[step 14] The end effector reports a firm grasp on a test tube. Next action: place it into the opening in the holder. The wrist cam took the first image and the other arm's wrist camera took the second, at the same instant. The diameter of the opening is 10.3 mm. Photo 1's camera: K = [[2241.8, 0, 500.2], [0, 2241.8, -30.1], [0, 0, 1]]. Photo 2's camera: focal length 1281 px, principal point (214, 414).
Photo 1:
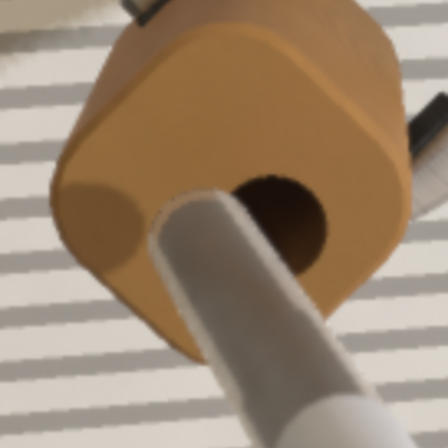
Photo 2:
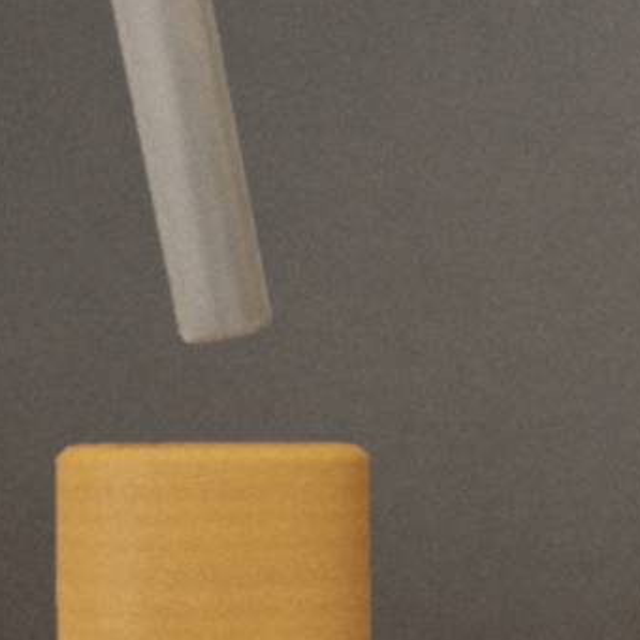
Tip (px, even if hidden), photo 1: (198, 235)
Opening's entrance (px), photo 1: (271, 229)
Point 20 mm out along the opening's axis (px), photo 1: (263, 299)
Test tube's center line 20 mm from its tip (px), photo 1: (247, 313)
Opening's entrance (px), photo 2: (165, 446)
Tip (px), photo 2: (227, 333)
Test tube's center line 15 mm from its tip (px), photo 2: (197, 180)
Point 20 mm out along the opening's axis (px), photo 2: (163, 238)
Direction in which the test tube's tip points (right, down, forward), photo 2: [0.19, 0.97, 0.17]
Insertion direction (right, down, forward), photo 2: [0.01, 1.00, 0.00]
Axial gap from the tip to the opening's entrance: 11.0 mm
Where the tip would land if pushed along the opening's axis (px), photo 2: (228, 445)
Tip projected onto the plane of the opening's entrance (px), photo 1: (206, 200)

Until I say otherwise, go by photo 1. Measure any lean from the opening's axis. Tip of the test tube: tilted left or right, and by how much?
Left by 15°

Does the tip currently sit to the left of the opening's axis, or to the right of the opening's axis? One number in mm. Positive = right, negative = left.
-6.3

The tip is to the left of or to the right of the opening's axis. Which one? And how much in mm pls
6.3 mm left

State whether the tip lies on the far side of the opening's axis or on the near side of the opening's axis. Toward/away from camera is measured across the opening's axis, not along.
Near side

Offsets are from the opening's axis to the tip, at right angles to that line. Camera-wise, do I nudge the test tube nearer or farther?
farther
